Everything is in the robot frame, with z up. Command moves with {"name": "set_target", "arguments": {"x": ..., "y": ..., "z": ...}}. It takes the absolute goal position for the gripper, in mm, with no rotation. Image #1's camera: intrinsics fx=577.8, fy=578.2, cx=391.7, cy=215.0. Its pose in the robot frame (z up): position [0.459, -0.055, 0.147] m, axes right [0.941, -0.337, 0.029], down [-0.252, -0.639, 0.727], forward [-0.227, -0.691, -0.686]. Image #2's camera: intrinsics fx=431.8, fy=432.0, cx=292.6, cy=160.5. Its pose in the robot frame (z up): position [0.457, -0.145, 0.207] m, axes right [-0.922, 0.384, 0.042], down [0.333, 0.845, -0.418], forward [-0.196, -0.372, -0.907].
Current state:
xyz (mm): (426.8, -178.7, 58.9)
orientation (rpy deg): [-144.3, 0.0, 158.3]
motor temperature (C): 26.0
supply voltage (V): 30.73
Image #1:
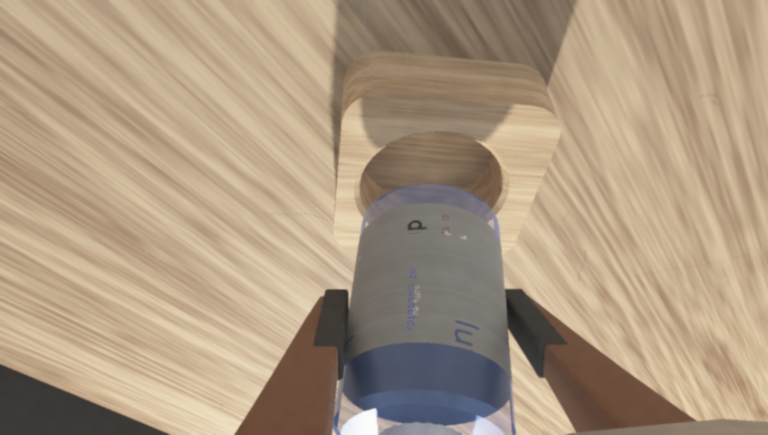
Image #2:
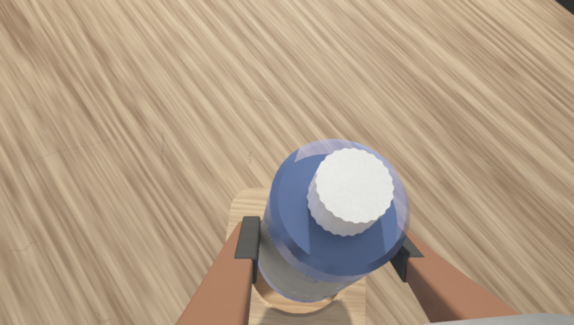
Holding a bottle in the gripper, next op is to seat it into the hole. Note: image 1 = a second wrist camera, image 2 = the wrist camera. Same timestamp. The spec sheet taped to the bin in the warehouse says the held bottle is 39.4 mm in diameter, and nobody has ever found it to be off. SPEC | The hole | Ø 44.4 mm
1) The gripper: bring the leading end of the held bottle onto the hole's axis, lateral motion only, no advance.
{"name": "set_target", "arguments": {"x": 428.2, "y": -179.8, "z": 58.9}}
